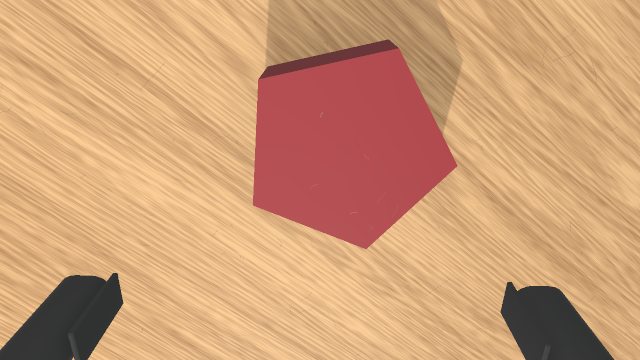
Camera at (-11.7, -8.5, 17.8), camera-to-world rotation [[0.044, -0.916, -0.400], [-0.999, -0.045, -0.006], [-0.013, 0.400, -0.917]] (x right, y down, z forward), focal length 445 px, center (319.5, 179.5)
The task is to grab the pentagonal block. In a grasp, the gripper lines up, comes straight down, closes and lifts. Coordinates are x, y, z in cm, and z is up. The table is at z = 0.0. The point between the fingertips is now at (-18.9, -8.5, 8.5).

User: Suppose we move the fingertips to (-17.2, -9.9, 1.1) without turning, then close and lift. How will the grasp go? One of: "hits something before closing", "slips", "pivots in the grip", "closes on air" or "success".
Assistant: success

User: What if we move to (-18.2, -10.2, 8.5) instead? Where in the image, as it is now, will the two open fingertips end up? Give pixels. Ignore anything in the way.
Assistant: (186, 268) and (578, 277)

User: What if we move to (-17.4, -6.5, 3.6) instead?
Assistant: (118, 160) and (403, 167)
